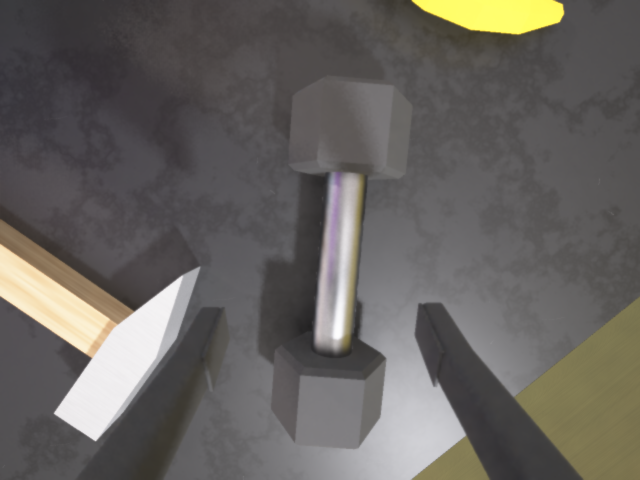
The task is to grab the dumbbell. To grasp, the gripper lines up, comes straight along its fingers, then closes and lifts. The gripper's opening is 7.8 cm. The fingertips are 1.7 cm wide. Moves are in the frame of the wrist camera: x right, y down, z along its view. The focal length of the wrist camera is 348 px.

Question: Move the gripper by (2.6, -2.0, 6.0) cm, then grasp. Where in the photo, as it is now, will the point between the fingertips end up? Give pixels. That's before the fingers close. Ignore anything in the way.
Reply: (365, 263)

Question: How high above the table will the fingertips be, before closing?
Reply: 2.1 cm

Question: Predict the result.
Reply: It's held firmly, and lifts cleanly.

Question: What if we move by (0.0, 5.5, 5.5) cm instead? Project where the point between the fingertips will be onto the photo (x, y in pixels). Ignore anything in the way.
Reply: (321, 394)

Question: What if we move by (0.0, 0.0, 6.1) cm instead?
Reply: (321, 297)
